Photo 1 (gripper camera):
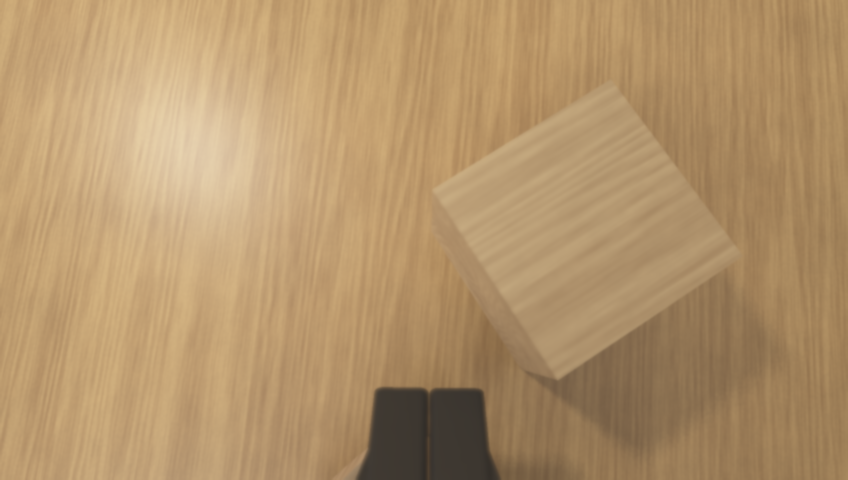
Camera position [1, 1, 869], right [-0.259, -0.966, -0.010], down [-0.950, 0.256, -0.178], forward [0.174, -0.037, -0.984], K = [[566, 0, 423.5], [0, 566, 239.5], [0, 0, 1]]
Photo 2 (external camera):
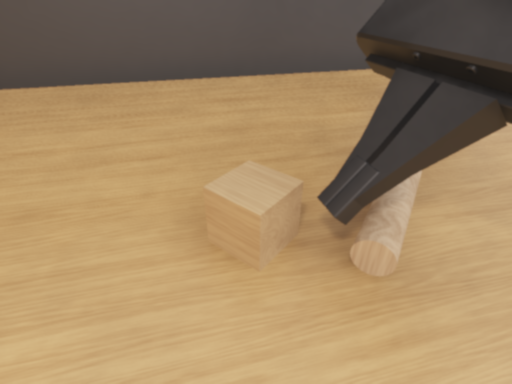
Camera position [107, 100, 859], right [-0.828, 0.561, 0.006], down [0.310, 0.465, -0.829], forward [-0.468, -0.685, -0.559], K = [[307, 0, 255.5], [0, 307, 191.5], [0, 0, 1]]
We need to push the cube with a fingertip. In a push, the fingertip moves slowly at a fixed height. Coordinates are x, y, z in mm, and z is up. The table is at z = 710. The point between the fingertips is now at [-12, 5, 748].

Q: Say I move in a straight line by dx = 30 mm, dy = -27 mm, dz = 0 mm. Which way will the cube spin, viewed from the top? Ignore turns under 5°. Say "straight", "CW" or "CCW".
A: CW

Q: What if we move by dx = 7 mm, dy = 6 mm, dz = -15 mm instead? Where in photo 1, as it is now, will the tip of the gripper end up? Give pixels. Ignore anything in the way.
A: [396, 378]

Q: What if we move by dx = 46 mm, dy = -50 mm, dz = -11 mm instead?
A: [579, 156]
